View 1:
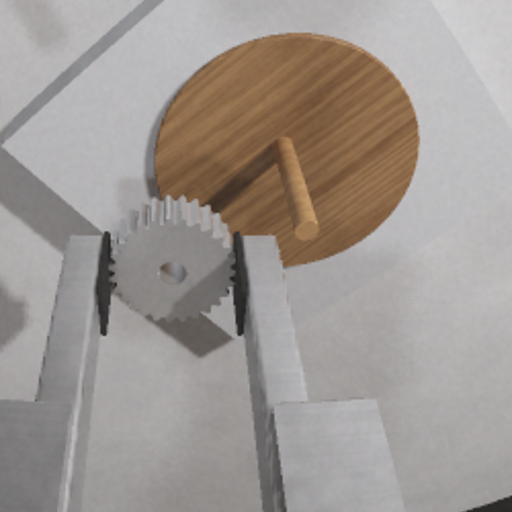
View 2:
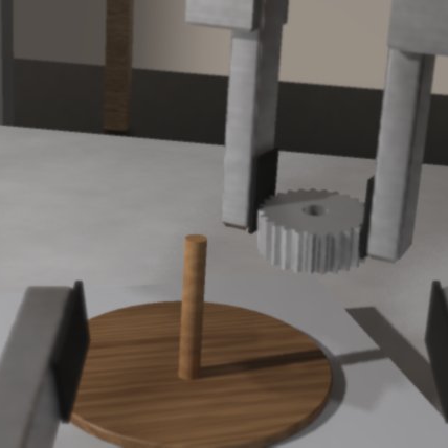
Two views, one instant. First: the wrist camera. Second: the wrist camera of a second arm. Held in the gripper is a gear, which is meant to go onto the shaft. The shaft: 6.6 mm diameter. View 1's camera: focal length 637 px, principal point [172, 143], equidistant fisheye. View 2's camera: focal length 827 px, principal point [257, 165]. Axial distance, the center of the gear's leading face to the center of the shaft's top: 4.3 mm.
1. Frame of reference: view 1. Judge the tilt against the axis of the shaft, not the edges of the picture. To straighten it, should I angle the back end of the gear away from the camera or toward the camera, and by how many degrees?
Away from the camera, 6 degrees
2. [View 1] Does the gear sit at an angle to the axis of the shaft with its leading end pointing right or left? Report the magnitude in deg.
left, 1°
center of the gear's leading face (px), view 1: [172, 247]
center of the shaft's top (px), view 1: [306, 230]
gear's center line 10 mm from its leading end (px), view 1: [172, 270]
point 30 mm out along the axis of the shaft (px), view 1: [328, 310]
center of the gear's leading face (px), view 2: [313, 247]
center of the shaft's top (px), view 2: [196, 238]
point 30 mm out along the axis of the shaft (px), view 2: [201, 139]
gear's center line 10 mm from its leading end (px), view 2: [315, 215]
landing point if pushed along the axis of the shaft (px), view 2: [312, 262]
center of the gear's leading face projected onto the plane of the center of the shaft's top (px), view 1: [172, 237]
